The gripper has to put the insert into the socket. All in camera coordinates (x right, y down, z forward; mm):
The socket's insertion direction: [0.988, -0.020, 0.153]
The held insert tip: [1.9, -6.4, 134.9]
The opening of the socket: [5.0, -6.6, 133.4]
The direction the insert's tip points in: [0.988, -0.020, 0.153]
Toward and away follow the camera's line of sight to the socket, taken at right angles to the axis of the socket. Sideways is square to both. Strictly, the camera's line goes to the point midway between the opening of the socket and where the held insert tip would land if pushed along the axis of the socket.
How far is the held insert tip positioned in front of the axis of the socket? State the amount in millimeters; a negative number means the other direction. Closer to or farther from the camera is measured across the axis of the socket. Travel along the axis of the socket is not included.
-1.9
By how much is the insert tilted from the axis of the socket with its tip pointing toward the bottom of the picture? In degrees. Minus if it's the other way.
0.0
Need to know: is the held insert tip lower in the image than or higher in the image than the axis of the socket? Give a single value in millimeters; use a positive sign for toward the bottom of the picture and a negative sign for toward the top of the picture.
0.2
